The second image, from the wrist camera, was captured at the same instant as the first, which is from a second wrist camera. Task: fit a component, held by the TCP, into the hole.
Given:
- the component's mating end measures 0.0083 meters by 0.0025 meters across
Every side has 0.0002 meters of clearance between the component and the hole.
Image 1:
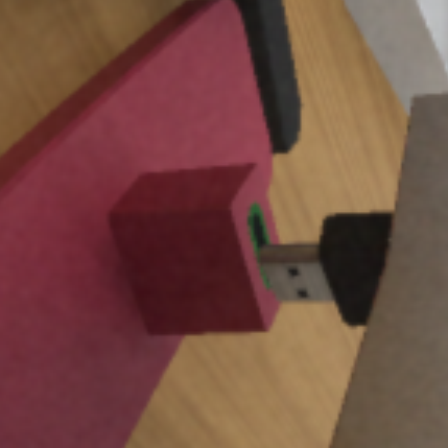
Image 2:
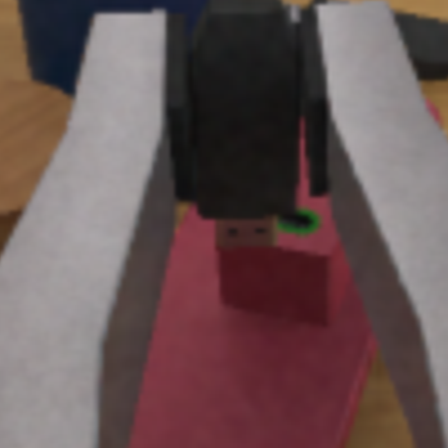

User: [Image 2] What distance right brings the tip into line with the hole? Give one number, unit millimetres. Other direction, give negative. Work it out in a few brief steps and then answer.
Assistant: Tip at [247, 241], hole at [282, 218]
Gap along the axis ≈ 4.1 mm
Pushed straight in, it lands at [248, 262]
Its miss has a component of 36.6 px left
Scale that way ≈ 7.36 px/mm
Offset = 36.6 / 7.36 = 5.0 mm
So: +5.0
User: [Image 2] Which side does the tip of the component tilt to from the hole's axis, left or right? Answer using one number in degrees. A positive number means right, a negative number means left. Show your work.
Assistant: Tip at [247, 241]
30 mm back along its center line: [245, 68]
If it were straight, that would be at [235, 68]
The difference has a component of 10.5 px right
At about 8.45 px/mm, that's 10.5 / 8.45 = 1.2 mm
Its rear end leans asin(1.2 / 30) = 2° that way, so its tip points left
So: -2
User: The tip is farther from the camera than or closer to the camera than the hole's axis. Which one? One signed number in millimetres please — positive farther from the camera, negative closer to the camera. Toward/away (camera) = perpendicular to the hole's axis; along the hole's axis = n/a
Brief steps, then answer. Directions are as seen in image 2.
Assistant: Image 2: tip at [247, 241], hole at [282, 218]
Image 1: tip at [269, 274], hole at [262, 247]
Let g be the gap along the axis, d the offset away from image 2's camera, and s the offset to the right in image 2
s ≈ -5.0 mm
In image 2 it looks -3.0 mm out along the axis: 0.7 g + 0.71 d + 0.01 s = -3.0
In image 1 it looks 2.9 mm across the axis (down is positive): -0.75 d + 0.66 s = 2.9
Solving: g = 4.2 mm, d = -8.3 mm
So: -8.3
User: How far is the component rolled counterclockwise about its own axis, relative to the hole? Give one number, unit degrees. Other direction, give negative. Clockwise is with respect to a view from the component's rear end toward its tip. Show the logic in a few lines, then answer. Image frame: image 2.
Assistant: Across its tip, its midline runs from [216, 242] to [278, 240]
Matched to the hole, that would run from [217, 234] to [276, 248]
So it's rolled about 20° counterclockwise
So: +20
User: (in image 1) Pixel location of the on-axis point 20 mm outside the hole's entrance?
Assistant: [433, 235]
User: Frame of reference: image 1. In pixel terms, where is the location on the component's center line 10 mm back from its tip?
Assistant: [362, 271]
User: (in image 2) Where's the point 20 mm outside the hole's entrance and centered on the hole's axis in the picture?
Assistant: [277, 111]
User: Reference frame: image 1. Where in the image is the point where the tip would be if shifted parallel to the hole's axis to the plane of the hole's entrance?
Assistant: [233, 276]
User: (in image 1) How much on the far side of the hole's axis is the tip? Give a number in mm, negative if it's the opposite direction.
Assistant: -9.0
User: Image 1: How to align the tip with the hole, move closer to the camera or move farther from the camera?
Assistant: farther
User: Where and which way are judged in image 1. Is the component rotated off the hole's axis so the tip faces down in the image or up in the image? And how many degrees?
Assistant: up, 2 deg
